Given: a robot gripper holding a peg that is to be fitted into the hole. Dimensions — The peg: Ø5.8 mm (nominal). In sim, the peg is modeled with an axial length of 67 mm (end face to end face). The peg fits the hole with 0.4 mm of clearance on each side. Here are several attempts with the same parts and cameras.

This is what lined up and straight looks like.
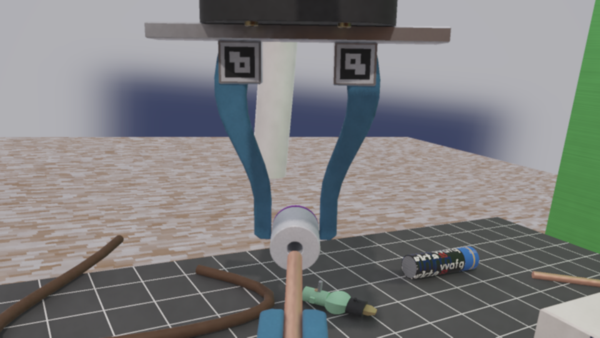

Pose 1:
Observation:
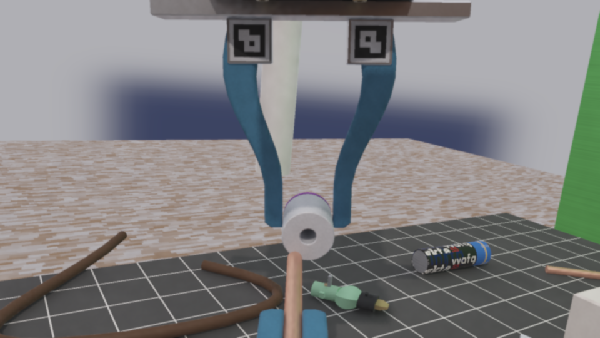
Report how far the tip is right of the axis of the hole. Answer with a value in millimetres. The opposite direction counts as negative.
-5
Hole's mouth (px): (308, 236)
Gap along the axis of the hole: 0 mm

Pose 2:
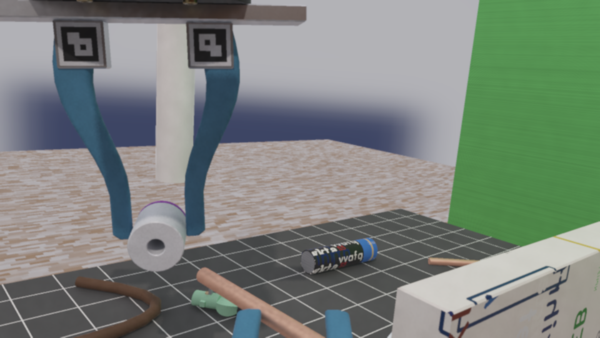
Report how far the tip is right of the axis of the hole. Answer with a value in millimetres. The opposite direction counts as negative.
19
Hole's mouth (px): (155, 247)
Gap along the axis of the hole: 6 mm

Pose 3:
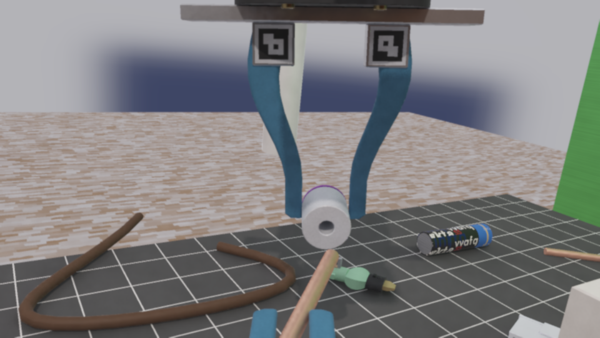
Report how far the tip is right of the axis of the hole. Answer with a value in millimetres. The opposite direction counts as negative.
1
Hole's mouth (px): (326, 228)
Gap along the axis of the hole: 17 mm

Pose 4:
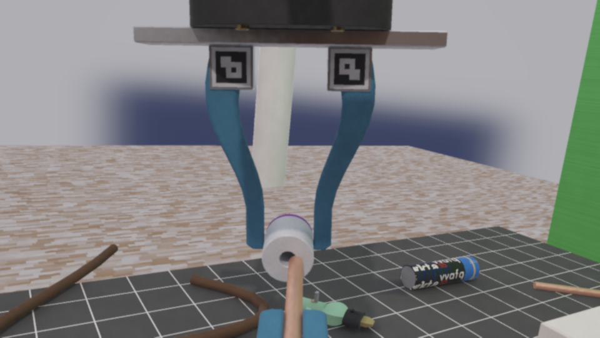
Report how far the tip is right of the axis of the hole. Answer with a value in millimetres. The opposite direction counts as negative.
3
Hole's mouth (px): (287, 259)
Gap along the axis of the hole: 0 mm

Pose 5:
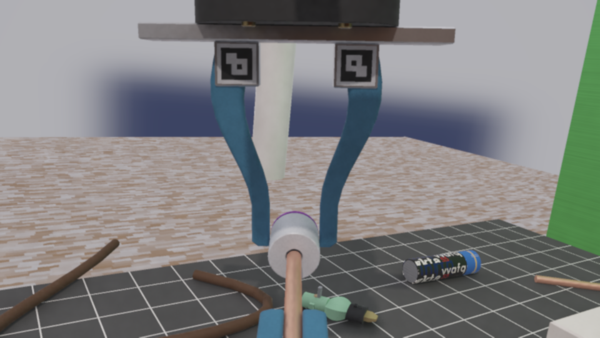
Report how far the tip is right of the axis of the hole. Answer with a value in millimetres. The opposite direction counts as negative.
0
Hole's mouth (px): (294, 257)
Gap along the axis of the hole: 0 mm

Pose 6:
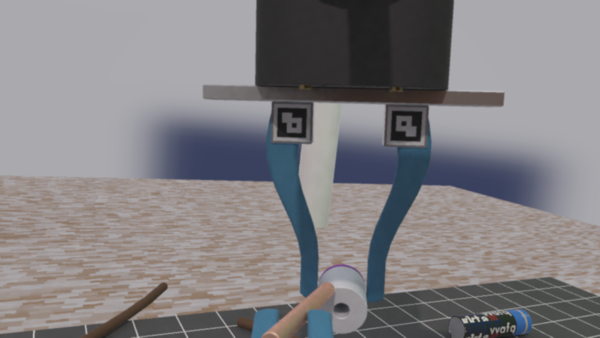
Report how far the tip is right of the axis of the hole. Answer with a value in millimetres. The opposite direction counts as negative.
-6
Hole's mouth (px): (341, 310)
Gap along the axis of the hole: 1 mm

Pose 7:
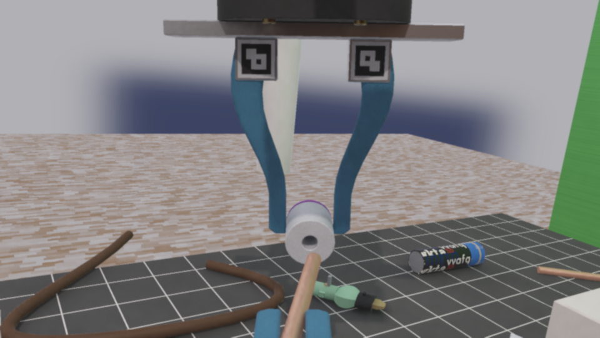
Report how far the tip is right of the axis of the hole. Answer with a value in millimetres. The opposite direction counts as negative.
1
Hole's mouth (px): (310, 243)
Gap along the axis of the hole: 12 mm
